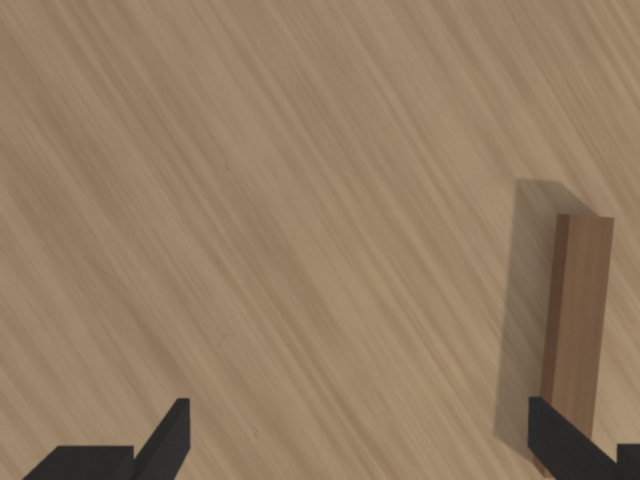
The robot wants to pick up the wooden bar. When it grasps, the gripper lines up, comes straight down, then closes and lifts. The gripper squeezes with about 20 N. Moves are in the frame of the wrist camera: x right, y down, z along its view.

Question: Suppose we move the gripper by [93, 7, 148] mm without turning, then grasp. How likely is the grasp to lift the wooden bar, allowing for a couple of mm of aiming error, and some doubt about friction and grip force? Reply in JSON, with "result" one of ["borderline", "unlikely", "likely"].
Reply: {"result": "likely"}
